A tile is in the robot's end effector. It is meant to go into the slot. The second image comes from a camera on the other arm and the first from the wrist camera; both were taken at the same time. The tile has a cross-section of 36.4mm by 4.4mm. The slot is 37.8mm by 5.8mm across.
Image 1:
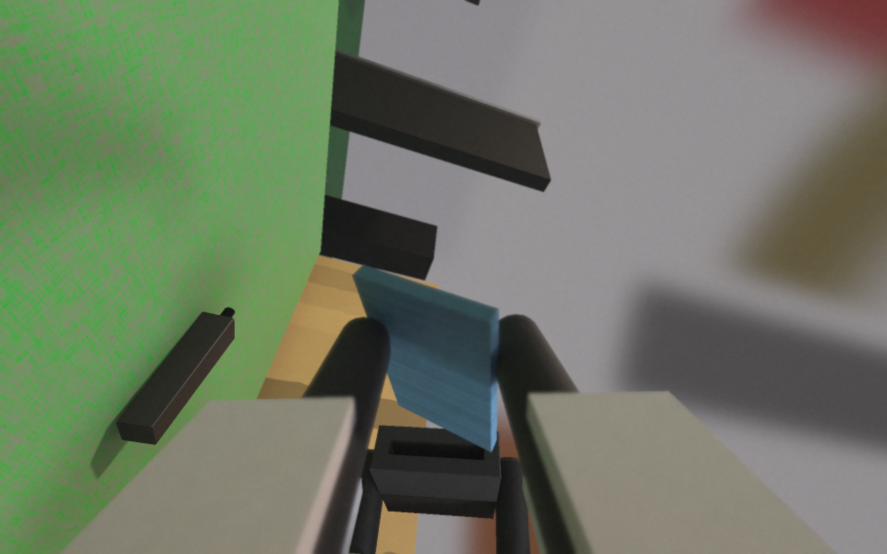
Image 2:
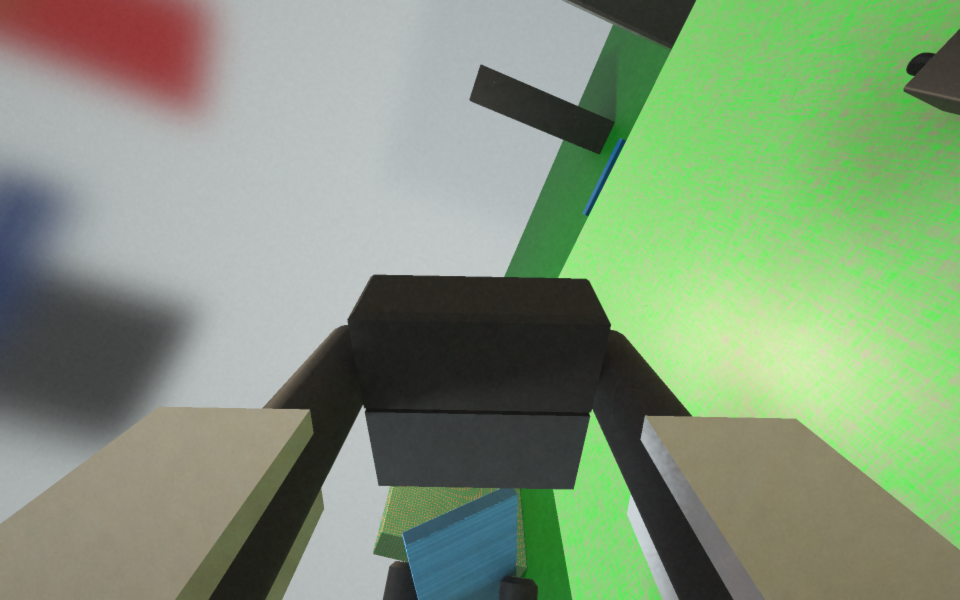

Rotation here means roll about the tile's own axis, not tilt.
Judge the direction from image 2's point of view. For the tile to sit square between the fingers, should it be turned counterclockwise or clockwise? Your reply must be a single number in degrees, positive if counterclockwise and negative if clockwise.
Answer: -30.1
